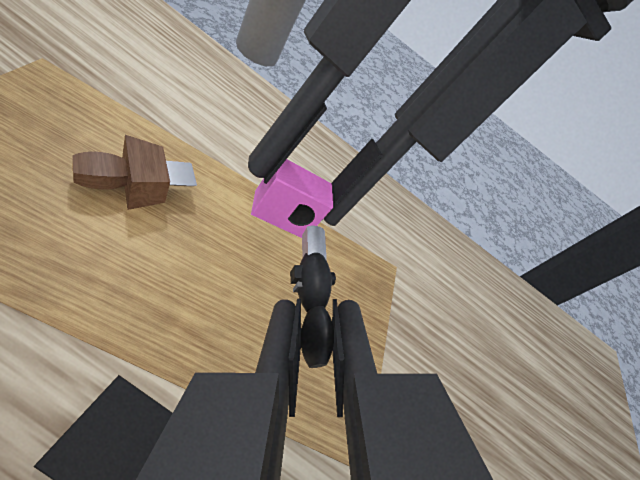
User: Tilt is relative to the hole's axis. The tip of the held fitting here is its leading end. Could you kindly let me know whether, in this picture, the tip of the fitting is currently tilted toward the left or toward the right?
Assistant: The tip is tilted toward the left.

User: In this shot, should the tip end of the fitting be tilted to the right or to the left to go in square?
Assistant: It should be tilted to the right.

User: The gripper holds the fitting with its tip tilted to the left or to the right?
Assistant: The tip is tilted to the left.

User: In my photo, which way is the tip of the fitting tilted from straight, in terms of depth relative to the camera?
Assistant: Toward the camera

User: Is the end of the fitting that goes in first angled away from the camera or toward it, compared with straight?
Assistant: toward

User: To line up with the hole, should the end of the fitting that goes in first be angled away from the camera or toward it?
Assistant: away

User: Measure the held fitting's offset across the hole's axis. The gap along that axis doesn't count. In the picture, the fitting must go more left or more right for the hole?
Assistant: More left

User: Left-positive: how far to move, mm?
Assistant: 5 mm

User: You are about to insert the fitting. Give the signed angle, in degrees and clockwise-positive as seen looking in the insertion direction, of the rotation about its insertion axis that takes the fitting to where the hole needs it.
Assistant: +18°

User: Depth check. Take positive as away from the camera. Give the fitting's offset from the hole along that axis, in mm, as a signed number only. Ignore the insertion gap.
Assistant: -5
